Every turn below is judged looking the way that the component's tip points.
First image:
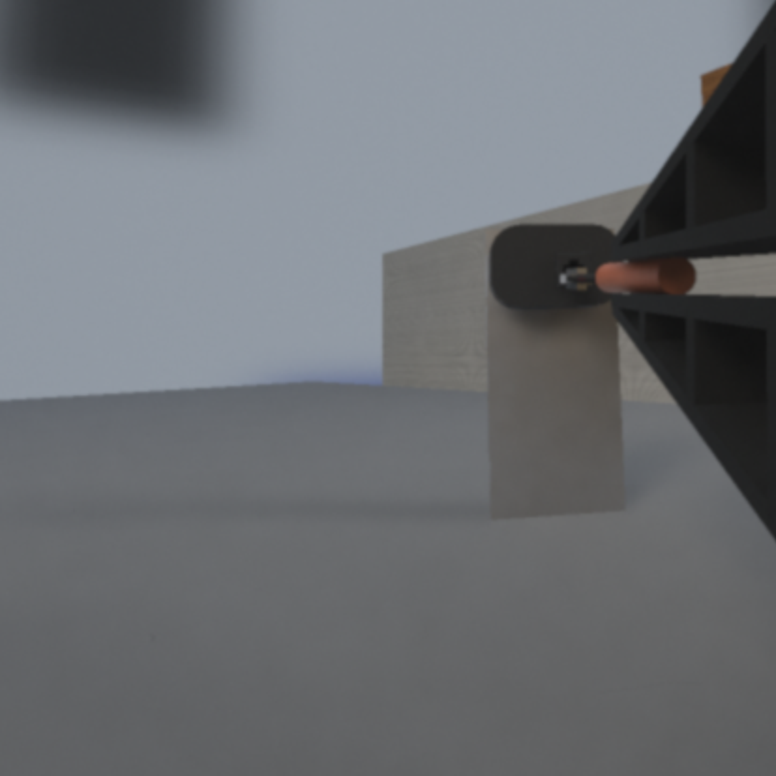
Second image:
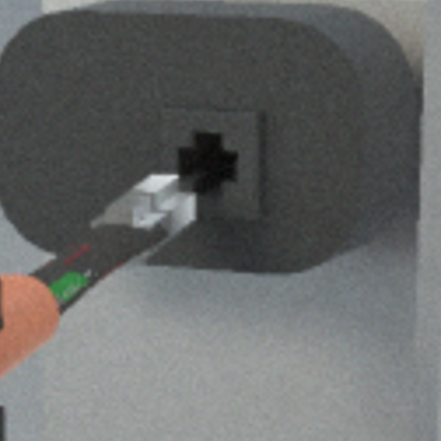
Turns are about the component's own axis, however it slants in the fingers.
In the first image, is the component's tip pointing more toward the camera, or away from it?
Away
